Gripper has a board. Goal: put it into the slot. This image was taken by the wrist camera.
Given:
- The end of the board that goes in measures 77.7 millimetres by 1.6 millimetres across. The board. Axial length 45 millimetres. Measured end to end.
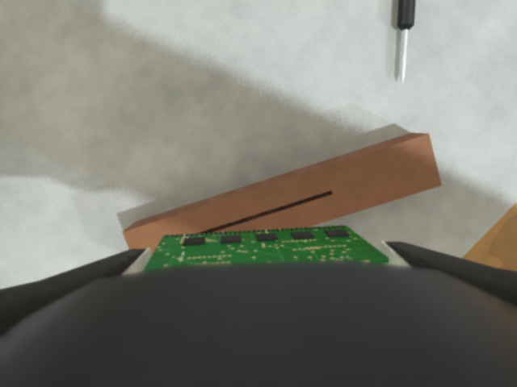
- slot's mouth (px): [256, 216]
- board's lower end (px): [256, 231]
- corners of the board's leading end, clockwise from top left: [167, 234], [341, 225], [341, 228], [168, 238]
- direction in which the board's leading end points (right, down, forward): [-0.09, -0.16, 0.98]
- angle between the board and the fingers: 6°
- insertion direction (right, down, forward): [0.00, -0.18, 0.98]
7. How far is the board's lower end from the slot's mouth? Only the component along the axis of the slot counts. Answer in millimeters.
Can't tell exactly when looking along the axis: about 17 to 37 mm. A look from the side would help.
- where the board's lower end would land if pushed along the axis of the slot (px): [256, 216]
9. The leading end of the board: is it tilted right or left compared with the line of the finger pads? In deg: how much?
left, 6°
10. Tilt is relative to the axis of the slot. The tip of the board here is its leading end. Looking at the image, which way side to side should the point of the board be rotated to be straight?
Right
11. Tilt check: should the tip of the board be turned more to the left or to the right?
right
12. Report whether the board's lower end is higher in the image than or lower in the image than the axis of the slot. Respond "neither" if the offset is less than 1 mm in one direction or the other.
neither
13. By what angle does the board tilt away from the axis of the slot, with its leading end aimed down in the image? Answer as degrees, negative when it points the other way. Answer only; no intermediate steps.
1
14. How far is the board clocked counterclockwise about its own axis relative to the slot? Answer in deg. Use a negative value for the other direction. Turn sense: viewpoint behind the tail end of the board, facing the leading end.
-16
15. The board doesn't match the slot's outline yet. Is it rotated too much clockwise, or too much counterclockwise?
It's rotated too much clockwise.
